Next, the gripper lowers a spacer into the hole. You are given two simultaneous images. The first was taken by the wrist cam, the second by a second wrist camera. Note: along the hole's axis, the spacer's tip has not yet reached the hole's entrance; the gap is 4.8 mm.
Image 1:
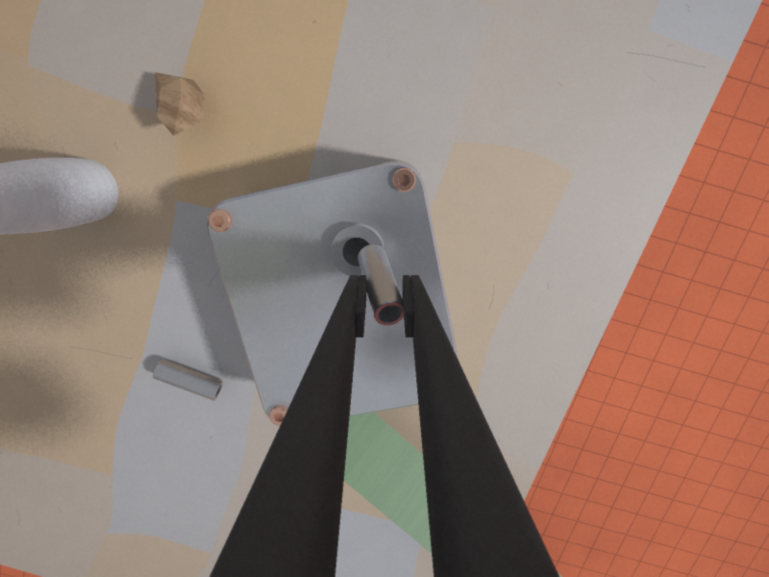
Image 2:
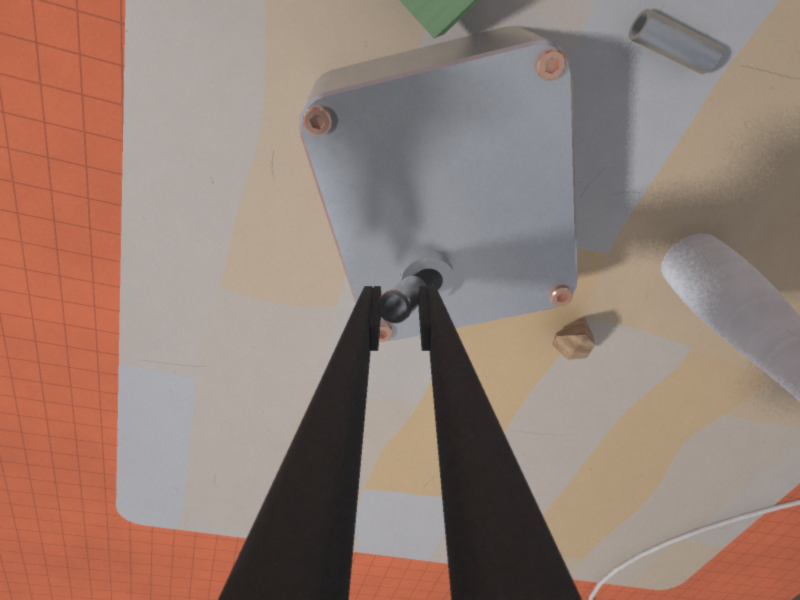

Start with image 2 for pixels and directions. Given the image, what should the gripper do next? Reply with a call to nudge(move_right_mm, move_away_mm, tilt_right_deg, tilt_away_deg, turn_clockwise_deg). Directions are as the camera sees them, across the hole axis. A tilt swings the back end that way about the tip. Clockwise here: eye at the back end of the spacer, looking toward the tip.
nudge(4.5, 1.0, 10, 26, 0)
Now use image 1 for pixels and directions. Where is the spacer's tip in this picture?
[371, 256]
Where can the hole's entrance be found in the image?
[357, 251]
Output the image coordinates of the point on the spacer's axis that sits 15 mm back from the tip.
[382, 289]
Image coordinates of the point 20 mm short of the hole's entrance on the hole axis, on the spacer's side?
[349, 267]
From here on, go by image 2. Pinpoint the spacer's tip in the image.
[412, 290]
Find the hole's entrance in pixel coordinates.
[427, 281]
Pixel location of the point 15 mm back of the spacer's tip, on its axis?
[402, 299]
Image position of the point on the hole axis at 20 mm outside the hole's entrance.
[435, 323]
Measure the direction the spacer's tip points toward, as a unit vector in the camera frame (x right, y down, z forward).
[0.20, -0.18, 0.96]
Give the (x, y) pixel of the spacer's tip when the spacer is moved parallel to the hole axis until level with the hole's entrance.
[411, 281]
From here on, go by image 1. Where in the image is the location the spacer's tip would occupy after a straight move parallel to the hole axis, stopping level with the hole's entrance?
[373, 253]
